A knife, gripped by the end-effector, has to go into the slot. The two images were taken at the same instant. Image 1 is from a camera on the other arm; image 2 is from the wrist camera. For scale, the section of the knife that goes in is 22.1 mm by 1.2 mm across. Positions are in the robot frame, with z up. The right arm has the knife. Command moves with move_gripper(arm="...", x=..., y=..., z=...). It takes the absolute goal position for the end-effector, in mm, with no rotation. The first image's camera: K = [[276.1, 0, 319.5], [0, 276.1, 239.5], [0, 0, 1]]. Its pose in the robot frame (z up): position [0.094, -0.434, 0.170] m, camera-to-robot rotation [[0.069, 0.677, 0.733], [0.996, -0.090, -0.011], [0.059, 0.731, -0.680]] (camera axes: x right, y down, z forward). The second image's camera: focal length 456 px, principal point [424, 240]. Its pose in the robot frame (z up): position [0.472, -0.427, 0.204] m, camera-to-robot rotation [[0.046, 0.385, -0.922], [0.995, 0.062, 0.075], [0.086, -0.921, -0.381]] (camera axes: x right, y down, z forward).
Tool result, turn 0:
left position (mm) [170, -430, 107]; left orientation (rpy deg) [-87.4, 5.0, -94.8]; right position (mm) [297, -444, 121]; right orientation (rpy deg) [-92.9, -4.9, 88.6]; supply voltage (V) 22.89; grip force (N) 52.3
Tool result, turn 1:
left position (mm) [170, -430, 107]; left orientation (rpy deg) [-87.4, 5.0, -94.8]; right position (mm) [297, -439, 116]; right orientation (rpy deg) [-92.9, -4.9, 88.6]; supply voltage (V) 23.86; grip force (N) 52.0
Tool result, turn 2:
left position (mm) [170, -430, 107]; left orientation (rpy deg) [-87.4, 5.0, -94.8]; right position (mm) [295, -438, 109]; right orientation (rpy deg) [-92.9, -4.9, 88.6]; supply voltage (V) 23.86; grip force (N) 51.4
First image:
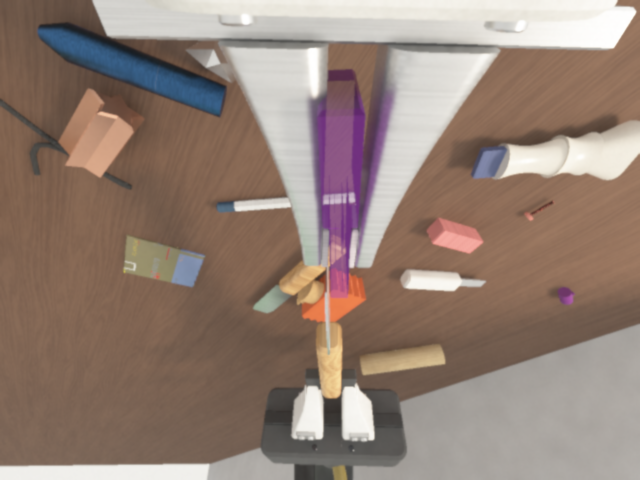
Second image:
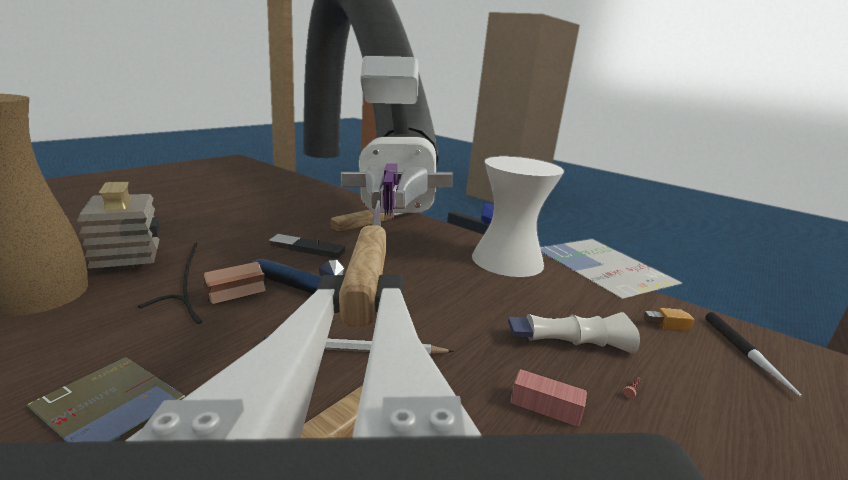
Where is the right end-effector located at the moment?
[295, -438, 109]

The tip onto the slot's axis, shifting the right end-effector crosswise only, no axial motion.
move_gripper(arm="right", x=295, y=-434, z=115)

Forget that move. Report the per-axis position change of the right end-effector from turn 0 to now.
[-2, 6, -12]
